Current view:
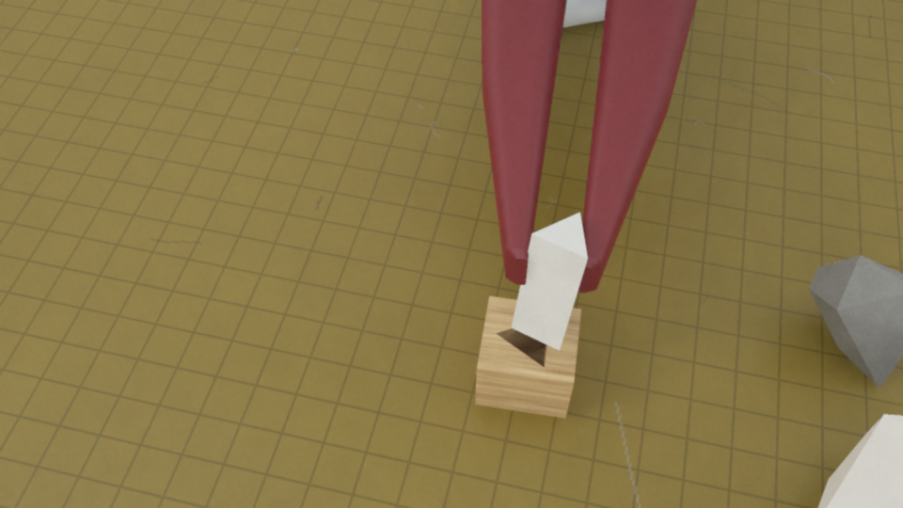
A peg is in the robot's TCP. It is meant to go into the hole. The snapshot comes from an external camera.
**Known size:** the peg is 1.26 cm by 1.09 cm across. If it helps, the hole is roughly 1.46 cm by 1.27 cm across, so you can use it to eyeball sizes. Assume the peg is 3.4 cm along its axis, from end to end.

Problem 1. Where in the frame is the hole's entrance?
[530, 338]
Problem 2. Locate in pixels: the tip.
[541, 328]
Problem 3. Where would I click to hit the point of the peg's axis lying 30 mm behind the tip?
[562, 248]
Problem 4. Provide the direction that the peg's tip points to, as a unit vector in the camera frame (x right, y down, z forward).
[-0.08, 0.63, 0.77]
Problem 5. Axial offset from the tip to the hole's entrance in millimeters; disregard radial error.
4 mm
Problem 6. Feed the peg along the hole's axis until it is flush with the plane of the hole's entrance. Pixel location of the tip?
[540, 337]
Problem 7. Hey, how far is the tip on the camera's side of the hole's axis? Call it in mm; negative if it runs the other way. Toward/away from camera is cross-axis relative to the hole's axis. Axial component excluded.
-1
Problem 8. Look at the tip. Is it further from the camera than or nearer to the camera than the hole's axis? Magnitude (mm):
Further, 1 mm
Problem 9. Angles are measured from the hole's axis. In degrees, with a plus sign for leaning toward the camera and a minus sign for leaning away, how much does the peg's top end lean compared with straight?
-4.8°
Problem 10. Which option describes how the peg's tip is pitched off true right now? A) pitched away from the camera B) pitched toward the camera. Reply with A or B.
B
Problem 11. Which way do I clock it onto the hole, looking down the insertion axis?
Clockwise
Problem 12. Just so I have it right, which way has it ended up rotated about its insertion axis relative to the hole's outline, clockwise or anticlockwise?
Anticlockwise
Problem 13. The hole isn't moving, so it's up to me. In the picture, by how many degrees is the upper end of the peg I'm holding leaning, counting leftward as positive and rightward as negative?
-3.5°
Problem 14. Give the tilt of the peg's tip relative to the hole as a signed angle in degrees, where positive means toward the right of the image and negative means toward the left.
-3.5°
